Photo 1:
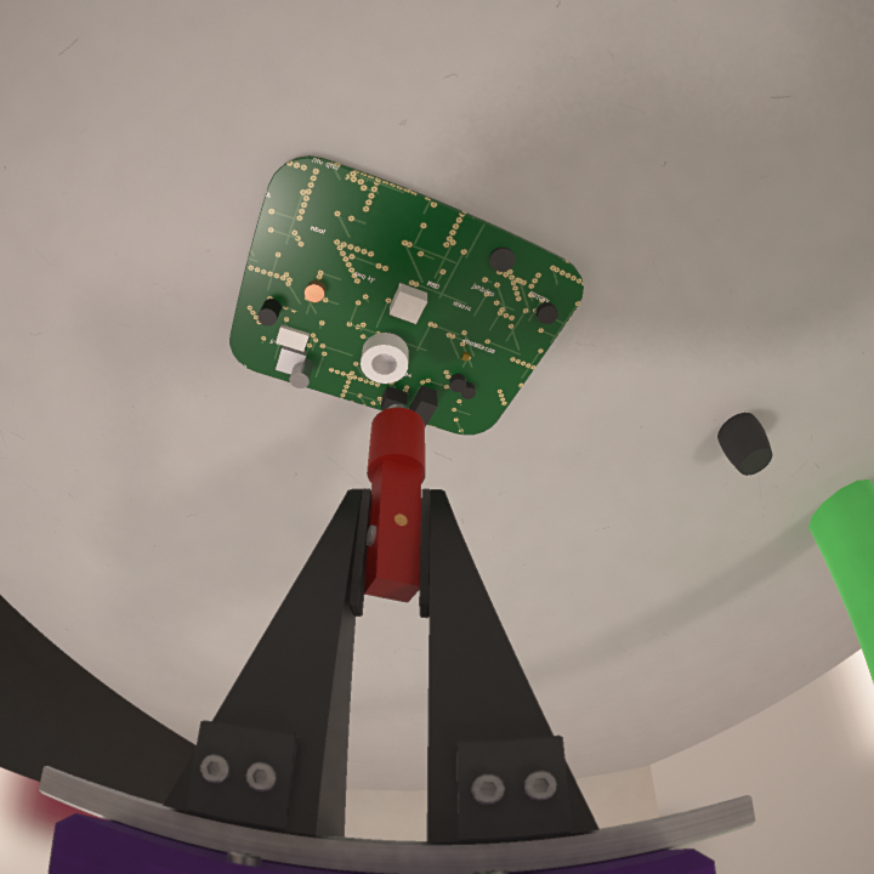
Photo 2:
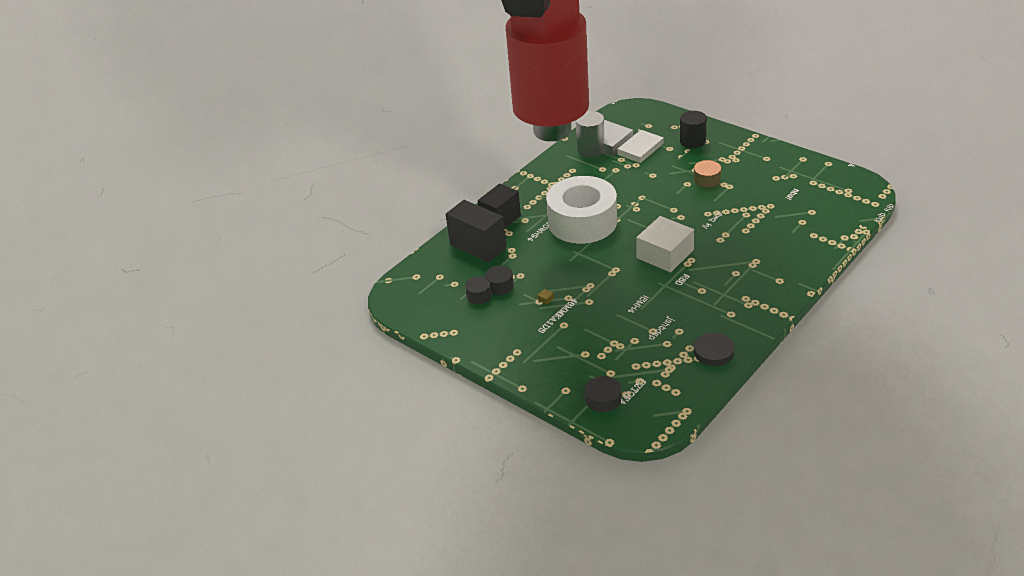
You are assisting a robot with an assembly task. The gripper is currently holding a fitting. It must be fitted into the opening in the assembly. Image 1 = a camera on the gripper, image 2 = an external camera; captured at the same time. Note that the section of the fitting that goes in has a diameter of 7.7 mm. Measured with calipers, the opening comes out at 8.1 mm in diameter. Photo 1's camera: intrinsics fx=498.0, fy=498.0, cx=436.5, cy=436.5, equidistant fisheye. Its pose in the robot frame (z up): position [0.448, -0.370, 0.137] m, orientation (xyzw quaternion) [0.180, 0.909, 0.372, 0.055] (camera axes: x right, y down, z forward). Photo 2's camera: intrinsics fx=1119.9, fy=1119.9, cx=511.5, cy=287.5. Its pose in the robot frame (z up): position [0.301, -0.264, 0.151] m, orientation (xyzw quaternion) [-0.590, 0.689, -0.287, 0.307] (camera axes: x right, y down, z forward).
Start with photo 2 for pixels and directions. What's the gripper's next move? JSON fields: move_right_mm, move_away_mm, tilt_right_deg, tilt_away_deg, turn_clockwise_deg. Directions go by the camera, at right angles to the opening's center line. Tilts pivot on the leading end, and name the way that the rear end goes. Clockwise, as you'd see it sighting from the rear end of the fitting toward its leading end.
{"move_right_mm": 5.1, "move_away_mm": 3.6, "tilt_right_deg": 0, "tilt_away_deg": 0, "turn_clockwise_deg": 0}
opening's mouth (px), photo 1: [384, 364]
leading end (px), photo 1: [398, 413]
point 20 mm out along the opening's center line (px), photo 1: [381, 406]
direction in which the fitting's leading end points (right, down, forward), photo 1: [-0.03, -0.69, 0.72]
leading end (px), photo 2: [552, 131]
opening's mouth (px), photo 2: [581, 196]
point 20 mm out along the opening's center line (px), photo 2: [576, 115]
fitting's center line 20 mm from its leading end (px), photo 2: [546, 41]
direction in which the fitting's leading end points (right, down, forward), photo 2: [0.08, 0.76, 0.65]
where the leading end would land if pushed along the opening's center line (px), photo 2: [558, 207]
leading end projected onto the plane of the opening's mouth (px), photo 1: [400, 374]
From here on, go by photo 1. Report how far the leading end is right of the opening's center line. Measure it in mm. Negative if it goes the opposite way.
5.2
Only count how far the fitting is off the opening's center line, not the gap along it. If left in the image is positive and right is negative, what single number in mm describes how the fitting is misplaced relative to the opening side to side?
-5.2 mm
